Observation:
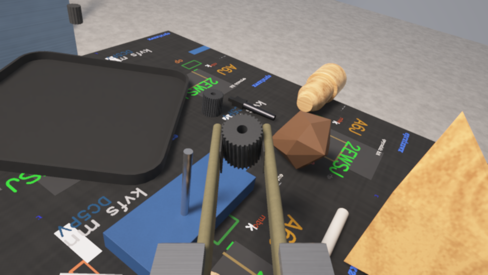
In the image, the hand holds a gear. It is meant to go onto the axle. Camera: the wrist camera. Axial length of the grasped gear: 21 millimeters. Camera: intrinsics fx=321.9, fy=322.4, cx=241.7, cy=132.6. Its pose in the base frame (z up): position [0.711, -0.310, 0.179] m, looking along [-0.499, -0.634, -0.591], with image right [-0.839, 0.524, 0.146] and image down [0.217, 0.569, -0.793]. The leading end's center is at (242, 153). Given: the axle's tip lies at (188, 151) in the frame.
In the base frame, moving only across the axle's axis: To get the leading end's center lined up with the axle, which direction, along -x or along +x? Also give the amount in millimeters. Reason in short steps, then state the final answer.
Move right ≈ -28.6 mm, along [-0.84, 0.54, 0.00]
Move farther from the camera ≈ 1.0 mm, along [-0.54, -0.84, 0.00]
x: -28.6 × -0.84 + 1.0 × -0.54 = 23.5 mm
Answer: 23.5 mm +x

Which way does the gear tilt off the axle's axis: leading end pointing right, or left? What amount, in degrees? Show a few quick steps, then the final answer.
Leading end at (242, 153)
20 mm back along its center line: (242, 130)
If it were straight, that would be at (248, 122)
The difference has a component of 5.5 px left
At about 2.04 px/mm, that's 5.5 / 2.04 = 2.7 mm
Its rear end leans asin(2.7 / 20) = 8° that way, so its leading end points right
Answer: 8° right

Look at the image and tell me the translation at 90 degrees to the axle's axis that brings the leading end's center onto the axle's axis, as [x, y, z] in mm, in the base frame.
[23.5, -16.3, 0.0]

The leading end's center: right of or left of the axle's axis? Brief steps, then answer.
Leading end at (242, 153), axle at (188, 151)
Gap along the axis ≈ 4.2 mm
Pushed straight on, it lands at (241, 159)
Its miss has a component of 53.3 px right
Scale that way ≈ 1.86 px/mm
Offset = 53.3 / 1.86 = 28.7 mm
Answer: right

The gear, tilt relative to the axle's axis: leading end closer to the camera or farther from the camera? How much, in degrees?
17° farther

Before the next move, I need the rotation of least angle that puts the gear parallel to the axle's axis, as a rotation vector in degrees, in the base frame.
[10, -16, 0]

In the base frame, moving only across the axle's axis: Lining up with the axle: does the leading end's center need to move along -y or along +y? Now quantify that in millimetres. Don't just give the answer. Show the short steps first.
Move right ≈ -28.6 mm, along [-0.84, 0.54, 0.00]
Move farther from the camera ≈ 1.0 mm, along [-0.54, -0.84, 0.00]
y: -28.6 × 0.54 + 1.0 × -0.84 = -16.3 mm
Answer: 16.3 mm -y

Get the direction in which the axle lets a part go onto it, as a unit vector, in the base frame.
[0.00, 0.00, -1.00]

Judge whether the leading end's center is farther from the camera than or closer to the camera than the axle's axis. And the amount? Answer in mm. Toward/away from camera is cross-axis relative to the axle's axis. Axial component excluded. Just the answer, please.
1.0 mm closer
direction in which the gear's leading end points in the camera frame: [0.00, 0.59, 0.81]
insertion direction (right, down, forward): [-0.15, 0.79, 0.59]
